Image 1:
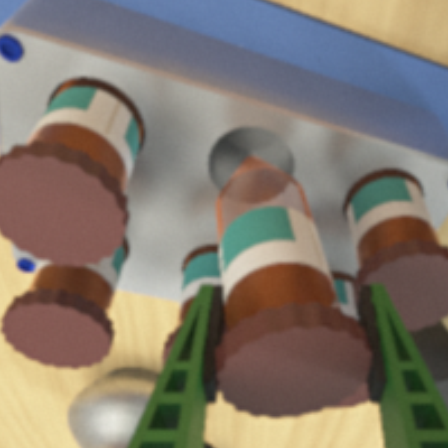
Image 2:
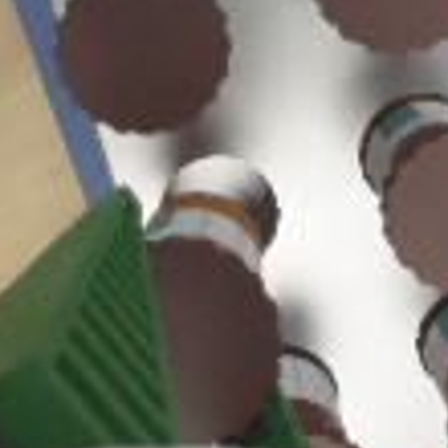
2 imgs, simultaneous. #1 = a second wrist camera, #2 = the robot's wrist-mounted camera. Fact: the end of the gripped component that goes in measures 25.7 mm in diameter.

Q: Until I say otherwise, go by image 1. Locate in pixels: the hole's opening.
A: (251, 167)

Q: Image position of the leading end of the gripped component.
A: (252, 165)

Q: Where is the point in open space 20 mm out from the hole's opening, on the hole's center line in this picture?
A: (250, 204)

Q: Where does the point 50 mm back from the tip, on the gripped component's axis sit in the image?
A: (274, 274)

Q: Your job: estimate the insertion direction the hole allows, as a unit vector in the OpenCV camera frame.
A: [-0.03, -0.75, 0.67]

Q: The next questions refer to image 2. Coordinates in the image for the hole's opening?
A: (219, 216)

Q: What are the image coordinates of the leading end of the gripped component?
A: (206, 228)

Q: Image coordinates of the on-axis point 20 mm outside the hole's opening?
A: (221, 245)

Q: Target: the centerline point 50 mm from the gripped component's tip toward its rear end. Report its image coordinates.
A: (190, 291)

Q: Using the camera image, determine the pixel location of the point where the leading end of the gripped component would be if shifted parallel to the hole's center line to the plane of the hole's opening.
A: (206, 222)

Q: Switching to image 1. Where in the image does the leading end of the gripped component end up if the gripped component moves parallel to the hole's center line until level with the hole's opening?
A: (252, 158)

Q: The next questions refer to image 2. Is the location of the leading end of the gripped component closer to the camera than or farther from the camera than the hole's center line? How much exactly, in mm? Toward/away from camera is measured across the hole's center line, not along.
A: Farther, 1.3 mm

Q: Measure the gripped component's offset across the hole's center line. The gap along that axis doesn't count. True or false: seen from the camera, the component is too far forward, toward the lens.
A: False

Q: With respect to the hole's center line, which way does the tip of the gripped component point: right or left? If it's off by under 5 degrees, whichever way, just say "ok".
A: ok

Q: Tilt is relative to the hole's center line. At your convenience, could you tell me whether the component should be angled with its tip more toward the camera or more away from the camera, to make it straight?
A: Toward

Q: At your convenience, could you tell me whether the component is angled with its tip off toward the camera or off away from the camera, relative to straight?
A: Away

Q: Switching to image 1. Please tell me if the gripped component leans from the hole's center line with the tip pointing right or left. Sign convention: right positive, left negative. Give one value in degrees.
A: -6

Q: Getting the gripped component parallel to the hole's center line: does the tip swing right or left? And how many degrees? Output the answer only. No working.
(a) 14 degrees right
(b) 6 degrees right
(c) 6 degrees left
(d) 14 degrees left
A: b
